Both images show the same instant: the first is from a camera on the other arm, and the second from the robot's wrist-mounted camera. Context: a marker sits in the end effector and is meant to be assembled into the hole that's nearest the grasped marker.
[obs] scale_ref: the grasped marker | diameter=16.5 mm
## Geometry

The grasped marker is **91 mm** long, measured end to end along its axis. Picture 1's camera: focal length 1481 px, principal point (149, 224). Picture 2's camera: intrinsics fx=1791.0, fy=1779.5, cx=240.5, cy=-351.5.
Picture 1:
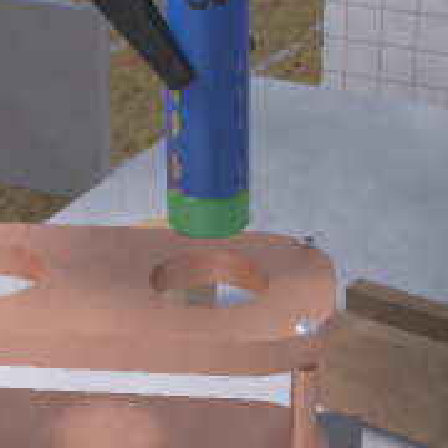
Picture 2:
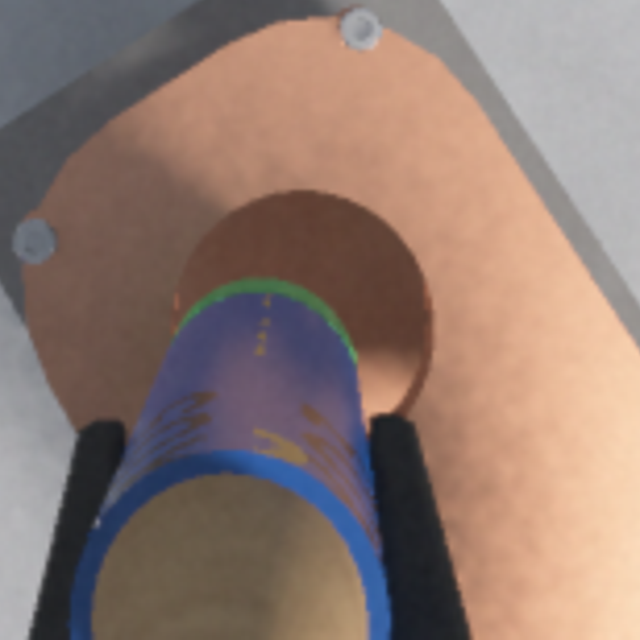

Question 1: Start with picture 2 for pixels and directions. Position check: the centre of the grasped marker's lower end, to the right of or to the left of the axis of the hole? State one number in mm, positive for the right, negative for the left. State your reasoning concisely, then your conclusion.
Leading end at (261, 376), hole at (303, 326)
Gap along the axis ≈ 9.5 mm
Pushed straight in, it lands at (261, 359)
Its miss has a component of 41.8 px to the left
Scale that way ≈ 11.02 px/mm
Offset = 41.8 / 11.02 = 3.8 mm
So: -3.8
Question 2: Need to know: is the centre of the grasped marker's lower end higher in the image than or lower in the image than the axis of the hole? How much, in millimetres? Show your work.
Leading end at (261, 376), hole at (303, 326)
Gap along the axis ≈ 9.5 mm
Pushed straight in, it lands at (261, 359)
Its miss has a component of 33.1 px toward the bottom of the picture
Scale that way ≈ 11.65 px/mm
Offset = 33.1 / 11.65 = 2.8 mm
So: Lower, 2.8 mm
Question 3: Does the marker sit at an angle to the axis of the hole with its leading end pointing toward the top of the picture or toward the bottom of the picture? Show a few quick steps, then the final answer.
Leading end at (261, 376)
50 mm back along its center line: (238, 548)
If it were straight, that would be at (262, 513)
The difference has a component of 35.1 px toward the bottom of the picture
At about 18.59 px/mm, that's 35.1 / 18.59 = 1.9 mm
Its tail end leans asin(1.9 / 50) = 2° that way, so its leading end points toward the top of the picture
So: Up
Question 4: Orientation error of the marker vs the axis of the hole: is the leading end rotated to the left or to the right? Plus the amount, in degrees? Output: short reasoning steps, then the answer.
Leading end at (261, 376)
50 mm back along its center line: (238, 548)
If it were straight, that would be at (262, 513)
The difference has a component of 24.0 px to the left
At about 17.18 px/mm, that's 24.0 / 17.18 = 1.4 mm
Its tail end leans asin(1.4 / 50) = 2° that way, so its leading end points to the right
So: Right, 2°
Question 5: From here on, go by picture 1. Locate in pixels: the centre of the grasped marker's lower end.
(209, 224)
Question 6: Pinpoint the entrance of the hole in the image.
(209, 278)
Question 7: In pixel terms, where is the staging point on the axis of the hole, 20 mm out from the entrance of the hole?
(209, 186)
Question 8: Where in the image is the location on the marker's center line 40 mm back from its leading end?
(206, 28)
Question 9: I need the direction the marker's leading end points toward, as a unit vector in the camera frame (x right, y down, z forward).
[0.03, 0.92, 0.39]
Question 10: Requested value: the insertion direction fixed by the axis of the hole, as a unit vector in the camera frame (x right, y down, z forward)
[0.02, 0.90, 0.43]
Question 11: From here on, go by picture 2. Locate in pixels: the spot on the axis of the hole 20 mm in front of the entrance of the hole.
(308, 359)
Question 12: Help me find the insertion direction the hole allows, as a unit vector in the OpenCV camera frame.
[0.01, 0.24, 0.97]
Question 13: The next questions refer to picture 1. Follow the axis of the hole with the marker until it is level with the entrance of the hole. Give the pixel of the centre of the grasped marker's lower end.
(209, 267)
